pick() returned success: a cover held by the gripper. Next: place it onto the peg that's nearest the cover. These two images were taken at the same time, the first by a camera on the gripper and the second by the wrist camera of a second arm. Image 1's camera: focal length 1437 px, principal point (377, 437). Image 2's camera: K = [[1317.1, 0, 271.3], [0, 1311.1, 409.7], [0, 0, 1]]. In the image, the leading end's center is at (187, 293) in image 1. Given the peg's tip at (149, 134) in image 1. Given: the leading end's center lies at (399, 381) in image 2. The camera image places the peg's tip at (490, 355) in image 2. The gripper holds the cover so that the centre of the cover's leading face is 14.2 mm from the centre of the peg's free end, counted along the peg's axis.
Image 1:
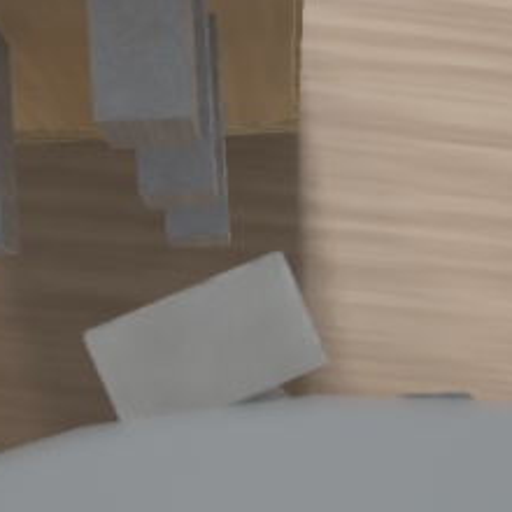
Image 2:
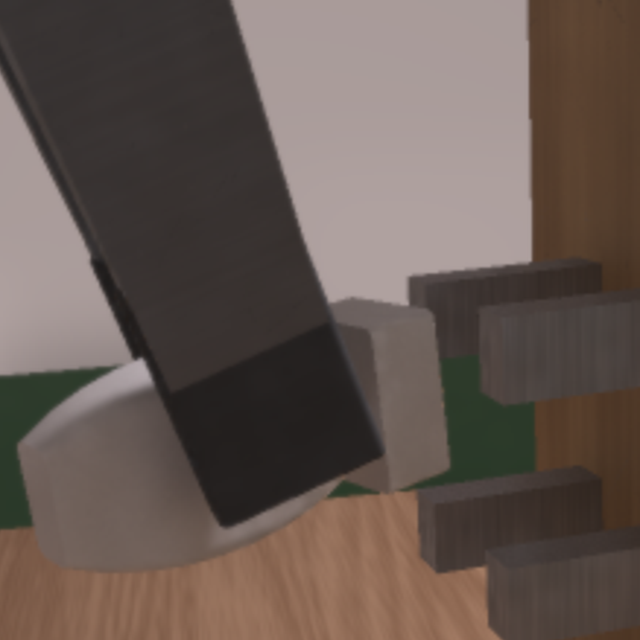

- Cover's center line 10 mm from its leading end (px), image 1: (231, 395)
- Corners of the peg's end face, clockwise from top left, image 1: (93, 121), (191, 117), (199, 145), (111, 149)
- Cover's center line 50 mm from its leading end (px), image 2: (63, 497)
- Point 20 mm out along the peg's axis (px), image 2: (351, 373)
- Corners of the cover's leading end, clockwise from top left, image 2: (348, 295), (434, 309), (452, 472), (368, 446)
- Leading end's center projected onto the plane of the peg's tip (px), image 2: (498, 369)
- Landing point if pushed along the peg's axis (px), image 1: (178, 136)
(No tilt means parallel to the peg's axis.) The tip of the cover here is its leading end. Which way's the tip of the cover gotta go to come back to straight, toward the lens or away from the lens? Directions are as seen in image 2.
Toward
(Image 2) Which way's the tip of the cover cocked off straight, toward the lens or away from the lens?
Away
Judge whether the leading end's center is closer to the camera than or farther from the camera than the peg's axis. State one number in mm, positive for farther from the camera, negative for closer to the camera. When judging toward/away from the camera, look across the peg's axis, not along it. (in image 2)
-2.1
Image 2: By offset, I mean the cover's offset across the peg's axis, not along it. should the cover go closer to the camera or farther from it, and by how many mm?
farther from the camera, 2.1 mm
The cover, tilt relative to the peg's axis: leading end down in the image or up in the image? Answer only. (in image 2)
Up
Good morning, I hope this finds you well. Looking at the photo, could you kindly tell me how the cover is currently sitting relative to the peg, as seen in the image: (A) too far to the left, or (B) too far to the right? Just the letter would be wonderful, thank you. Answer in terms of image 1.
B
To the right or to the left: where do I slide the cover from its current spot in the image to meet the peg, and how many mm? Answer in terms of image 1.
To the left, 2.6 mm
